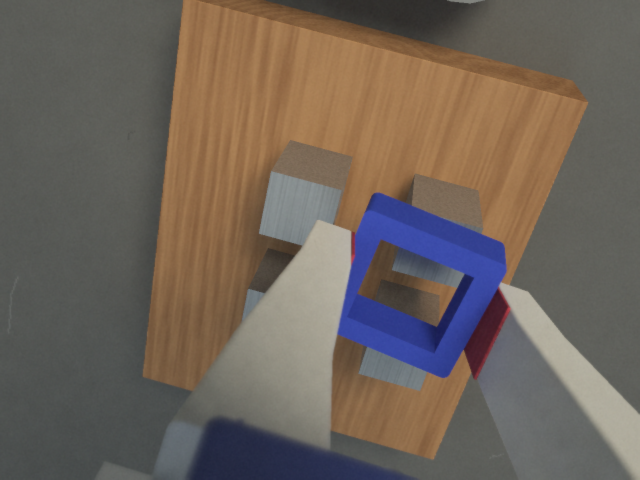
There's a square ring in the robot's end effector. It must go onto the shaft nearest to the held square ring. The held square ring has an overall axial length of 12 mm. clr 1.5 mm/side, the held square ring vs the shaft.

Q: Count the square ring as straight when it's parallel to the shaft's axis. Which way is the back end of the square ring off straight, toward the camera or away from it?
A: Toward the camera, by 3°.

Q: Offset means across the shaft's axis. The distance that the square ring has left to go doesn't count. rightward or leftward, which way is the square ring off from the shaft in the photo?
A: leftward

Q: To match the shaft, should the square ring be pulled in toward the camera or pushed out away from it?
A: Pushed out

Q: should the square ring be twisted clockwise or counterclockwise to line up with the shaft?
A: counterclockwise

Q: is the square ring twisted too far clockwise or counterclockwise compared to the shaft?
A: clockwise

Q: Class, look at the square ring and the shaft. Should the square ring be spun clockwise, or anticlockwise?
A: anticlockwise

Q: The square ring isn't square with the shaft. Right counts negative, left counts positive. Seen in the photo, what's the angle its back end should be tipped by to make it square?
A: -3°

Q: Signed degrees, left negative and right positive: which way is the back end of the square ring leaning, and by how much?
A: -3°
